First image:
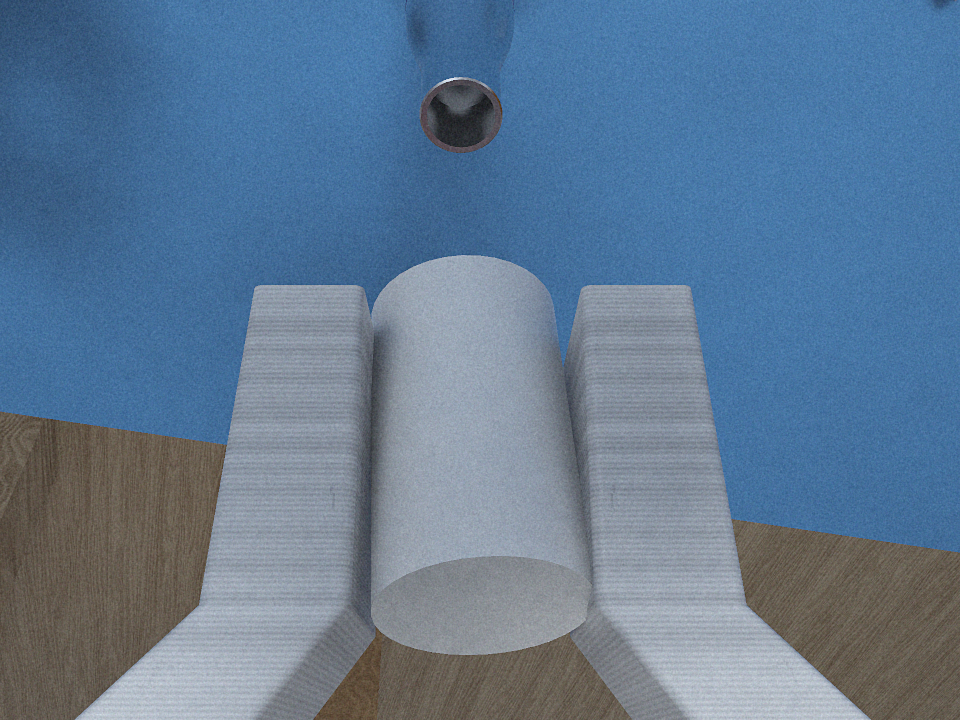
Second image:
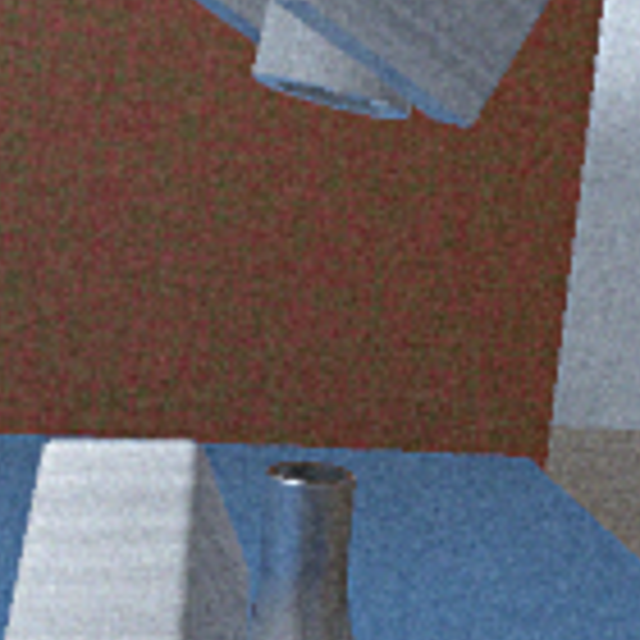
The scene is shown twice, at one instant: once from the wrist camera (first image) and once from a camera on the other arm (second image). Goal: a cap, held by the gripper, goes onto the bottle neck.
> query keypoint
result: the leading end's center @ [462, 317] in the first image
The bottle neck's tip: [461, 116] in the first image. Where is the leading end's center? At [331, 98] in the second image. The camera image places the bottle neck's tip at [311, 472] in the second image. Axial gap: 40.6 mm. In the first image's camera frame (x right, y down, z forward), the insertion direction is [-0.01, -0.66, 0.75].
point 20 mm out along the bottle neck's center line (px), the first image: [462, 205]
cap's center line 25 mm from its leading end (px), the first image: [480, 562]
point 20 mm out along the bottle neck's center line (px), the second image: [325, 295]
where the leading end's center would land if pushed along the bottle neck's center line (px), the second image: [303, 472]
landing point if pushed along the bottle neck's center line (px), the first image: [460, 109]
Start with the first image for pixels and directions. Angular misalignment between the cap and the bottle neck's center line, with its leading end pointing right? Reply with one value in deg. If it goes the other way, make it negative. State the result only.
-3
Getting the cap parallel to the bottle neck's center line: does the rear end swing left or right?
left
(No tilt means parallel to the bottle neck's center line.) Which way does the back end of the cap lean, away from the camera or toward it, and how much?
Away from the camera, 10 degrees.
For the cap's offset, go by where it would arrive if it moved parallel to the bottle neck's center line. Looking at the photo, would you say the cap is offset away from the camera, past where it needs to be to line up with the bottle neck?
No
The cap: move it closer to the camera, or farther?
Farther
